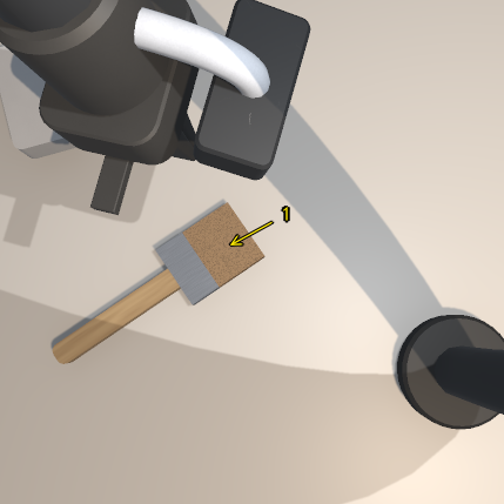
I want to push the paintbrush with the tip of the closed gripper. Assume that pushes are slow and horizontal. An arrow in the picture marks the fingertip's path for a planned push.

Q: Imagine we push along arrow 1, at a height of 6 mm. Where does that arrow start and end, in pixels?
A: From [271, 222] to [231, 244]

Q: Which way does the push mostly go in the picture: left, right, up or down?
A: left

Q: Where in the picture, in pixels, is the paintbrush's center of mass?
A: [175, 277]

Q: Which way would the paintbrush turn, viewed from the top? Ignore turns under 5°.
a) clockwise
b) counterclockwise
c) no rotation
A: c
